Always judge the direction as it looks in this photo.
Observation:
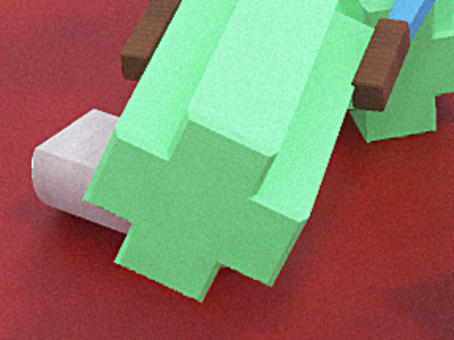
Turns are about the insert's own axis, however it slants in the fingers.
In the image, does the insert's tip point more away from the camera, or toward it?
Toward
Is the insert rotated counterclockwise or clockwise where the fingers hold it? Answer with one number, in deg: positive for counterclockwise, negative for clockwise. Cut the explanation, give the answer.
-25
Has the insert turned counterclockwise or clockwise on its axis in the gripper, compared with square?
Clockwise
